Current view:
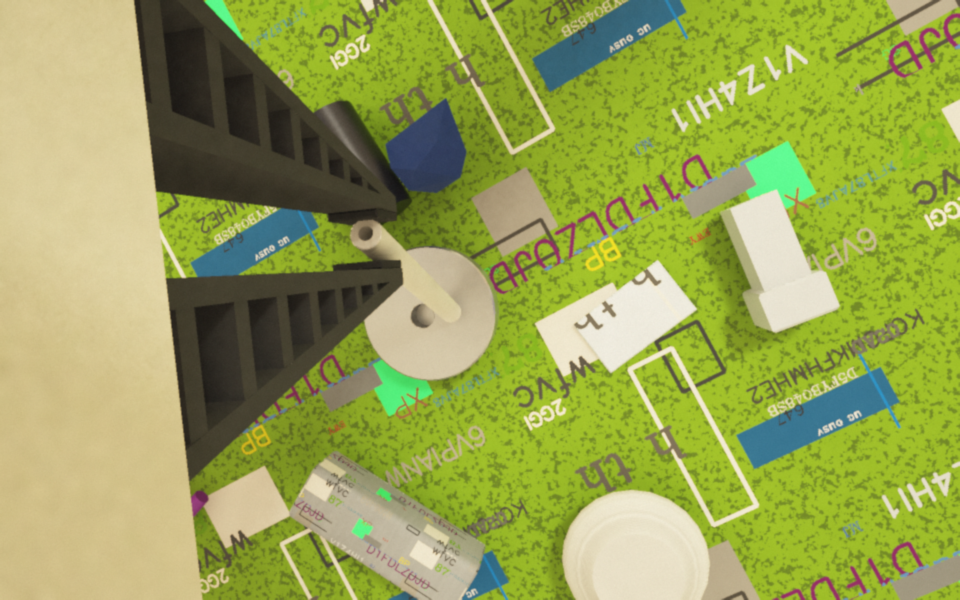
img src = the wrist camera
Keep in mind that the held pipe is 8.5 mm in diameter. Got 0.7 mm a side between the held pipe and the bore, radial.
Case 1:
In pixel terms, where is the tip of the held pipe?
(450, 312)

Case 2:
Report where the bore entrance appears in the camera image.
(422, 316)

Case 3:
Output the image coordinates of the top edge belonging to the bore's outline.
(422, 304)

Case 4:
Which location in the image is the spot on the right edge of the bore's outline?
(433, 316)

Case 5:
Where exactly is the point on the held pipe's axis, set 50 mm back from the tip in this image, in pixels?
(420, 284)

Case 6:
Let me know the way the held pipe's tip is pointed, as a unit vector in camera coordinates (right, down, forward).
[0.16, 0.21, 0.96]

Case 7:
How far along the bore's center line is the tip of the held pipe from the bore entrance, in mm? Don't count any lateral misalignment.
Hard to tell when looking along the axis: about 0 to 5 mm. A look from the side would help.

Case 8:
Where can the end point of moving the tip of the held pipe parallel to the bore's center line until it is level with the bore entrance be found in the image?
(451, 311)

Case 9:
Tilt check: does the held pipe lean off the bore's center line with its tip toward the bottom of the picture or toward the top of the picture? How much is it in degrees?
Down, 16°

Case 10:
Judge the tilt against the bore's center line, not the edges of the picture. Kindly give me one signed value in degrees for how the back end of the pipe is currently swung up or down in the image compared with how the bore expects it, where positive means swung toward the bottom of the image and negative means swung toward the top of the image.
-16°

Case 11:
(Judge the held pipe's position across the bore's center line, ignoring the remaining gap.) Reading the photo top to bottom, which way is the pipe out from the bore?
Toward the top

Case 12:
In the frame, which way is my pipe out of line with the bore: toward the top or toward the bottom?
top

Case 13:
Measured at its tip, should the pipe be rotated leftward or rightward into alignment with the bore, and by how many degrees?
Leftward, 2°

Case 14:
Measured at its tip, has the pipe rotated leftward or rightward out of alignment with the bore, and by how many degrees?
Rightward, 2°
